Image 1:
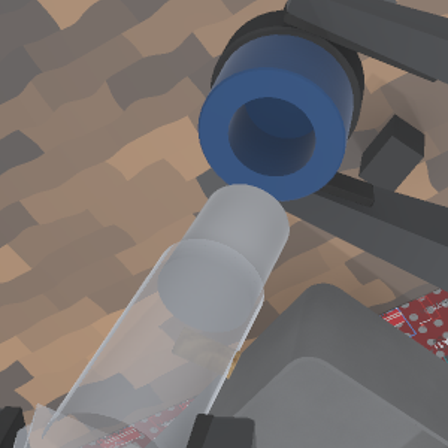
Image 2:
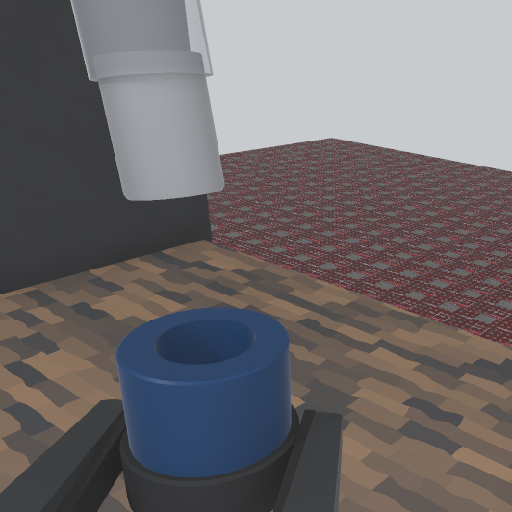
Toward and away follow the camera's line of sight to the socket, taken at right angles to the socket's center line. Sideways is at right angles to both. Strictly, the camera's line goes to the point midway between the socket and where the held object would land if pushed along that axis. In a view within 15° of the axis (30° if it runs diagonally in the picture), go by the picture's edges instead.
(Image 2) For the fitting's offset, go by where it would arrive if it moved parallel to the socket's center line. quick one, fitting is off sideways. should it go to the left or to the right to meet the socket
to the right
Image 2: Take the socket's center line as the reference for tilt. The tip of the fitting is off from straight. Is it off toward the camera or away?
toward
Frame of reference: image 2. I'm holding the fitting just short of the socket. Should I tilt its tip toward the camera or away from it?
Away from the camera.
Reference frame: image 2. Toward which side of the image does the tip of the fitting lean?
Right
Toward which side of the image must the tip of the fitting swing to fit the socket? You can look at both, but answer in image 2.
Left
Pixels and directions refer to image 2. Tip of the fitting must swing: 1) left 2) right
1
